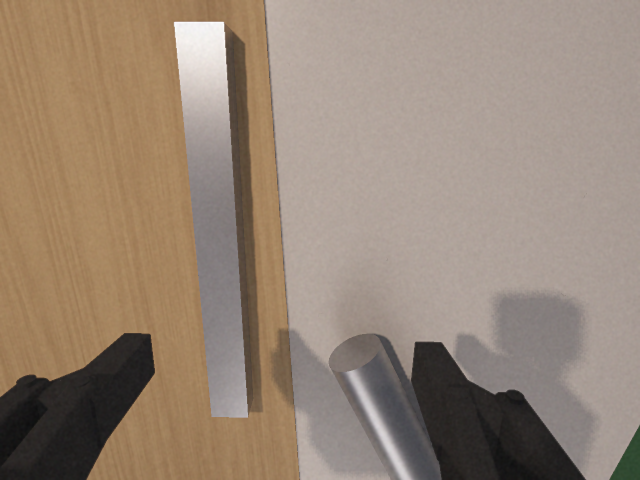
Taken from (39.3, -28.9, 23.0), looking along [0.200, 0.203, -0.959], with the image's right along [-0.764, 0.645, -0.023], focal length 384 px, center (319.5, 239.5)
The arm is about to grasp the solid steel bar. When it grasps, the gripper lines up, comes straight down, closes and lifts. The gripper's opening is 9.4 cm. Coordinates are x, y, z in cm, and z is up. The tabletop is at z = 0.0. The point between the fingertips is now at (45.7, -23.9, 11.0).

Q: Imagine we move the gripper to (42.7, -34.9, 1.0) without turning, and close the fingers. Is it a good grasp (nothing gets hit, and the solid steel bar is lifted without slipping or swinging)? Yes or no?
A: No

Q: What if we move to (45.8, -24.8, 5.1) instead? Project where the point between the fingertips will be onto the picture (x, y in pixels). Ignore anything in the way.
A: (282, 277)

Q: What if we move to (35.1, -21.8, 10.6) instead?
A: (568, 214)

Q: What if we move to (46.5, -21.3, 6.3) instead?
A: (314, 346)

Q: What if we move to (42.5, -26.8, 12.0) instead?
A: (293, 254)

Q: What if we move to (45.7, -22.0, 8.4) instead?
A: (317, 351)

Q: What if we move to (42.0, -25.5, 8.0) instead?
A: (332, 237)

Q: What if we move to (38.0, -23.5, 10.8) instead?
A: (465, 230)
